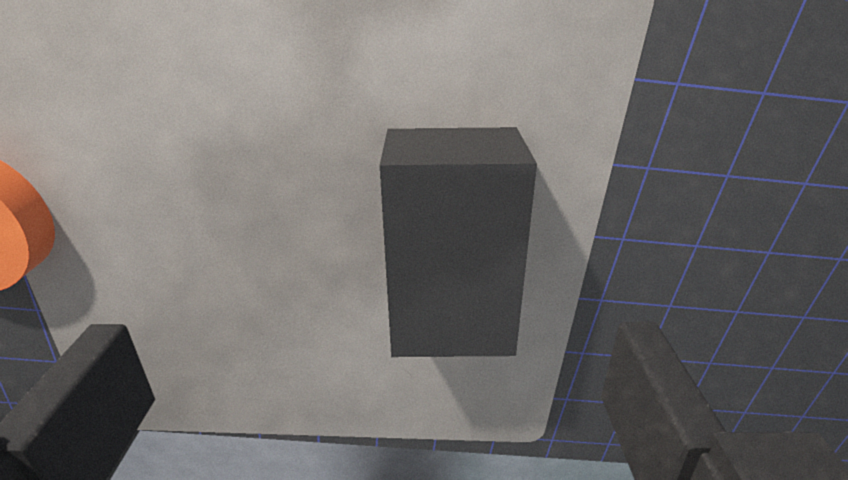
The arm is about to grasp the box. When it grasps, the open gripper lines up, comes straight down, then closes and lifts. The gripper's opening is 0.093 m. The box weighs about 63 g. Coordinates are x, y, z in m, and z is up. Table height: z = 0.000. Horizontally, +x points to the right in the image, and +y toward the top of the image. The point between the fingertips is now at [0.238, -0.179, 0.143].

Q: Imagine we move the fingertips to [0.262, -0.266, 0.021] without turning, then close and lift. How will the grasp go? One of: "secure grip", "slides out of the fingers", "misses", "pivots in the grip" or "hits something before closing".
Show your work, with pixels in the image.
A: Open fingertips: [360, 318] and [544, 317]
Their height above the table: 0.021 m
Way in: clear.
The fingers overlap it by 0.024 m from their tips.
Width at the pads: 0.057 m
Once gripped, the pads press on it head-on.
Weight: about 63 g
Center of mass: [452, 244], 0.044 m horizontally from the middle of where it's gripped
The pads can hold that.
Answer: secure grip
